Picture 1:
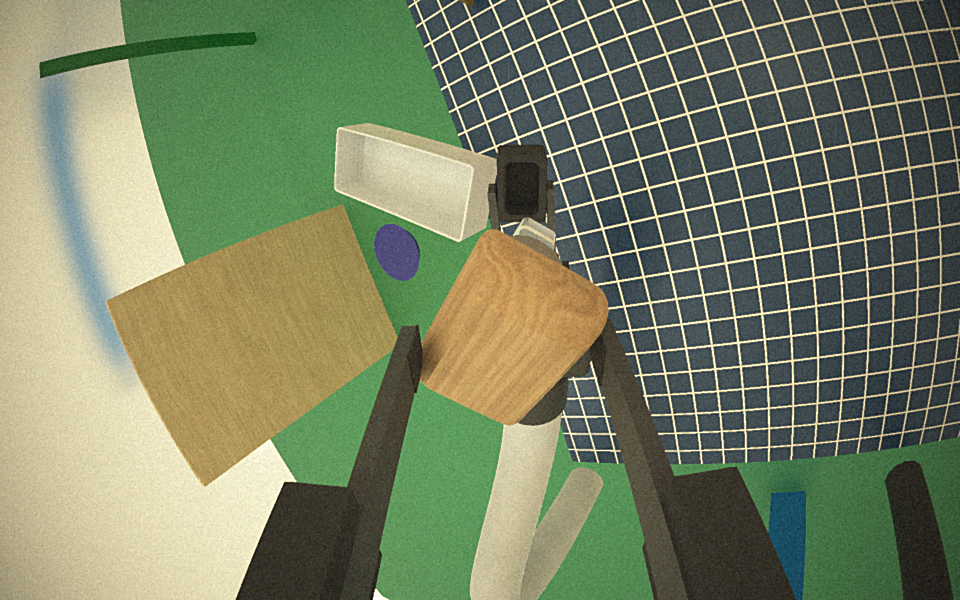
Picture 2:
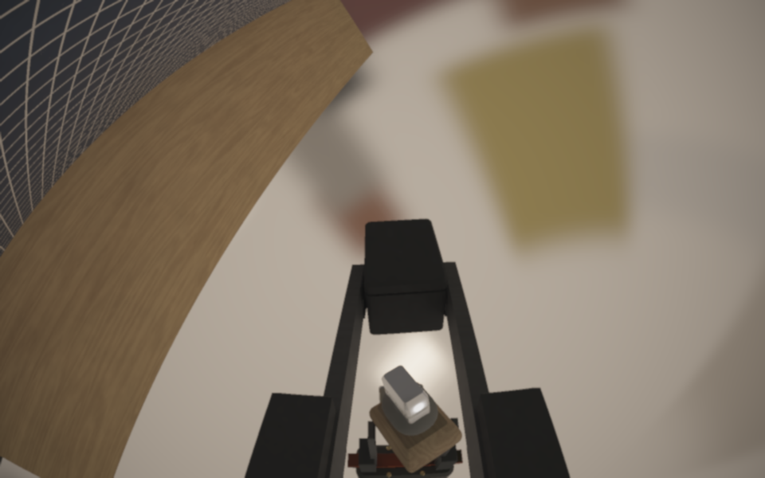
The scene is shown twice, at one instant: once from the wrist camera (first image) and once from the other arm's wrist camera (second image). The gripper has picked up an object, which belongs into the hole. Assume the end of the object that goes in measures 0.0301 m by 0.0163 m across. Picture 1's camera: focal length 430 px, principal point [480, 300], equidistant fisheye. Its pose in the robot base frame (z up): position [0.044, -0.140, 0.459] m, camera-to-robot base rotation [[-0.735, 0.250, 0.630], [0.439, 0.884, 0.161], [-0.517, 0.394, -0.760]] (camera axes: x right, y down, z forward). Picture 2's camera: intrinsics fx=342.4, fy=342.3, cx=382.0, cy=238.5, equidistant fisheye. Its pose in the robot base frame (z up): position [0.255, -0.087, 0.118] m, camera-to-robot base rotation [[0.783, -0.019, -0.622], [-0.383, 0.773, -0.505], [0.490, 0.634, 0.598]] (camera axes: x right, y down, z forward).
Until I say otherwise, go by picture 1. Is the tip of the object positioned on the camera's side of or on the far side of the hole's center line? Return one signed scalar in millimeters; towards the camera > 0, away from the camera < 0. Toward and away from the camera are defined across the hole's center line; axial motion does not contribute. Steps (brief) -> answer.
Picture 1: tip at [526, 245], hole at [522, 189]
Picture 2: tip at [402, 383], hole at [402, 296]
Let g be the gap along the axis, d the offset away from picture 1's camera, and s the offset to the right in picture 1
s ≈ 0.5 mm
In picture 1 it looks 25.5 mm out along the axis: 0.35 g + 0.94 d = 25.5
In picture 2 it looks 51.5 mm out along the axis: 0.73 g + 0.69 d + 0.01 s = 51.5
Solving: g = 69.3 mm, d = 1.3 mm
Answer: -1.3
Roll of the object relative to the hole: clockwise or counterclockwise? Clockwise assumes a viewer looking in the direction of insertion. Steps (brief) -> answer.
Across its tip, its midline runs from [513, 238] to [538, 252]
Matched to the hole, that would run from [511, 244] to [540, 246]
So it's rolled about 28° clockwise
Answer: clockwise
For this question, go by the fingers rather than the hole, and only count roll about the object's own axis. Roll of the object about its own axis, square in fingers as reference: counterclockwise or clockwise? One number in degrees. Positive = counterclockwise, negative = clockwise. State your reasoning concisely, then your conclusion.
Across its tip, its midline runs from [513, 238] to [538, 252]
Square in the fingers, that would run from [511, 244] to [540, 245]
So it's rolled about 30° clockwise
Answer: -30
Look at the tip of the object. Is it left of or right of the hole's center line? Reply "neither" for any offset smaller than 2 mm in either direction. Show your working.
Tip at [526, 245], hole at [522, 189]
Gap along the axis ≈ 69.4 mm
Pushed straight in, it lands at [523, 192]
Its miss has a component of 0.8 px right
Scale that way ≈ 1.66 px/mm
Offset = 0.8 / 1.66 = 0.5 mm
Answer: neither
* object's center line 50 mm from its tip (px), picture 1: [511, 307]
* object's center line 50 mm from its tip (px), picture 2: [412, 418]
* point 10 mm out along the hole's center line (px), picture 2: [403, 312]
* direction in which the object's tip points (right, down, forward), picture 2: [-0.18, -0.81, -0.55]
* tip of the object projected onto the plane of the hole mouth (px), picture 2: [401, 299]
